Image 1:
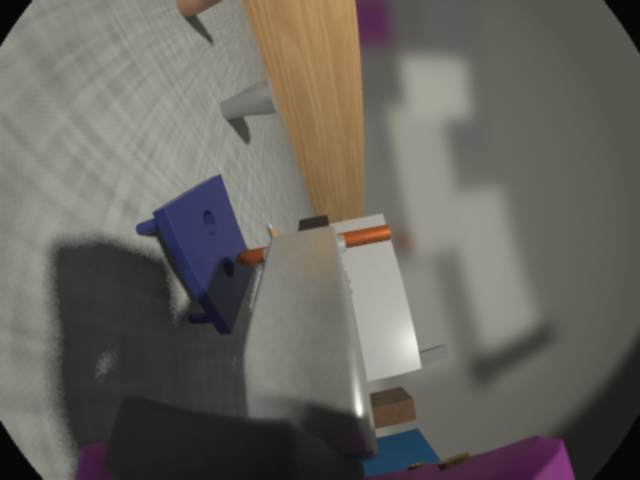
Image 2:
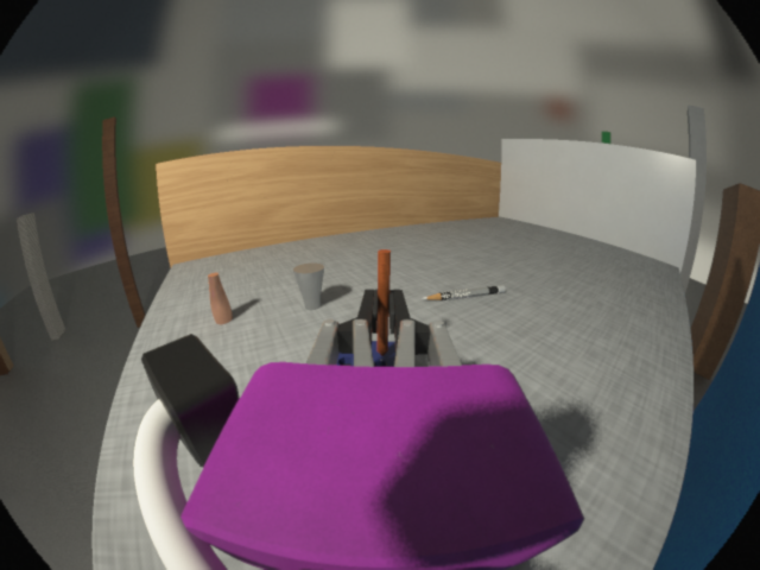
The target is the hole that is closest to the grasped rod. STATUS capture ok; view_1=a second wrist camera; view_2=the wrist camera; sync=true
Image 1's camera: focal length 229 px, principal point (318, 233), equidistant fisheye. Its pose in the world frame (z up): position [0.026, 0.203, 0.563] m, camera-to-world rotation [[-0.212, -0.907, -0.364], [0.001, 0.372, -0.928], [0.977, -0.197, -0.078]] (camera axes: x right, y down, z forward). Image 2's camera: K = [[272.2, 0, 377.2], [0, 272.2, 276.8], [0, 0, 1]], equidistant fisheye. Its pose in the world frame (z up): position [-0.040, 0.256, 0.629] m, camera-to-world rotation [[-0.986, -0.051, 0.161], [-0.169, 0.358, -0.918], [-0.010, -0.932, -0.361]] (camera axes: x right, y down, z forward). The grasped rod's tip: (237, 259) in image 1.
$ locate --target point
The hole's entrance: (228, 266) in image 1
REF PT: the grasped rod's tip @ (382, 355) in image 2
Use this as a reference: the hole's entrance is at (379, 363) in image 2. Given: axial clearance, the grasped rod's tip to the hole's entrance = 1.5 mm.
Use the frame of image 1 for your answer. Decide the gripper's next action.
Shift the grasped rod 2.6 mm toward the bottom of the picture and 7.4 mm to the near side. Then slide it straight in.
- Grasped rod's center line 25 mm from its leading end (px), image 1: (284, 251)
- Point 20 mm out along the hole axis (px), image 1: (268, 259)
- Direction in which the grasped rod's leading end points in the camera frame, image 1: [-0.98, 0.18, 0.07]
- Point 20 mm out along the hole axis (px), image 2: (379, 339)
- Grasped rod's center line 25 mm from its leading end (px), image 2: (383, 324)
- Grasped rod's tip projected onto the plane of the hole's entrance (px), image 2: (382, 357)
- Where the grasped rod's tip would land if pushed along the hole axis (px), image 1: (234, 259)
